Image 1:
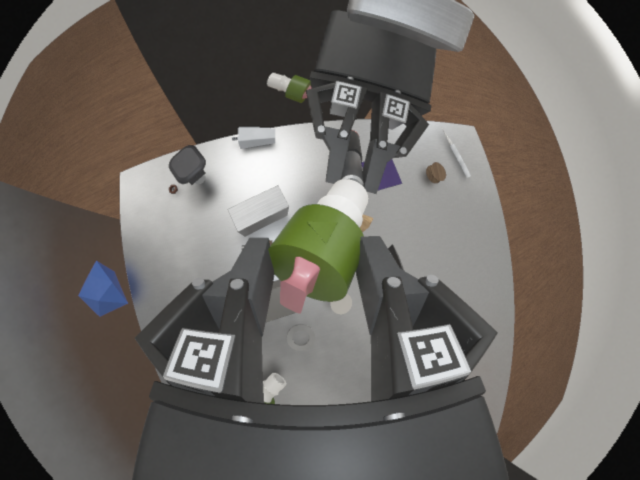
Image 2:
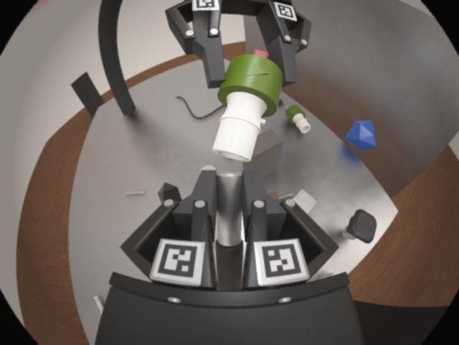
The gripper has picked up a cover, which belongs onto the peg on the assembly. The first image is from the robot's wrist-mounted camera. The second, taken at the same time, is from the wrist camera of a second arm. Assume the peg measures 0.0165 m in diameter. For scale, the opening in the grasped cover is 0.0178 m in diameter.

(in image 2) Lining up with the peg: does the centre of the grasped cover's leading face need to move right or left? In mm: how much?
Left, 1.1 mm
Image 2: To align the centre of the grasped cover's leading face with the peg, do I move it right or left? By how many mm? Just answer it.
Left, 1.1 mm
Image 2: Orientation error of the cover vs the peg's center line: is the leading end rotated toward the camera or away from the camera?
Toward
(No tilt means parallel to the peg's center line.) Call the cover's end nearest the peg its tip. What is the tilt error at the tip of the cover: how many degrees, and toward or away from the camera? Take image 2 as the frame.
9° toward the camera
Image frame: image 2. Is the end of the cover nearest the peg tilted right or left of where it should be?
left
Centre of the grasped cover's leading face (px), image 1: (349, 195)
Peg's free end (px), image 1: (351, 186)
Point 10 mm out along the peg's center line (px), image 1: (351, 194)
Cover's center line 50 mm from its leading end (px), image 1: (318, 252)
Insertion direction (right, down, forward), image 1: [0.11, -0.69, 0.72]
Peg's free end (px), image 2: (229, 172)
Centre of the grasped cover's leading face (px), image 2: (231, 156)
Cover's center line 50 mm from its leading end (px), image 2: (250, 89)
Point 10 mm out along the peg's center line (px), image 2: (229, 156)
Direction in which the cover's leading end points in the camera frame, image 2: [-0.28, 0.96, -0.04]
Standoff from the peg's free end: 10.1 mm
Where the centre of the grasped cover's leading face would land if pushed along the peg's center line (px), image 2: (231, 172)
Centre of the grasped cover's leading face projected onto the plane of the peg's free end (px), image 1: (349, 187)
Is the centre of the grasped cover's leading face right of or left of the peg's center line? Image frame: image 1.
Left
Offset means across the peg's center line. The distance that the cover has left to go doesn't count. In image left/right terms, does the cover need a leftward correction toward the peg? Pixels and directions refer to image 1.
No
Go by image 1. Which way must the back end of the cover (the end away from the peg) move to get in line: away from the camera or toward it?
Toward it
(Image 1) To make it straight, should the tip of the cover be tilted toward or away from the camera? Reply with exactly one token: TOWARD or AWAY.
AWAY
